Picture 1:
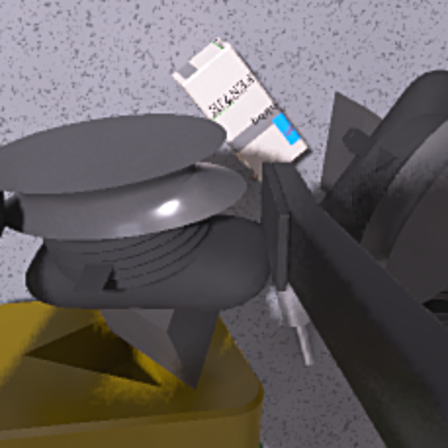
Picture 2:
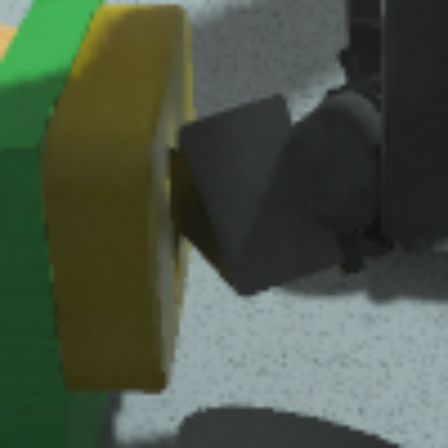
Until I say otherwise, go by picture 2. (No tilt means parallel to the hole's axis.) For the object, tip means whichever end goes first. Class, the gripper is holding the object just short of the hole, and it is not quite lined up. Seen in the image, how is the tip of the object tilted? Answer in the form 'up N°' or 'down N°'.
down 19°

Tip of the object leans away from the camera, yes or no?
No

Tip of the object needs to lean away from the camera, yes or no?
Yes

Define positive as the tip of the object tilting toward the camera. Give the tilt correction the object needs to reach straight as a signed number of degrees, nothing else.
-18

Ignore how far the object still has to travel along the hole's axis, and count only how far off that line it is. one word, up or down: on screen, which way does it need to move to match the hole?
up

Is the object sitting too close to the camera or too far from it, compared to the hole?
Too close

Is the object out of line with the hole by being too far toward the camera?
Yes
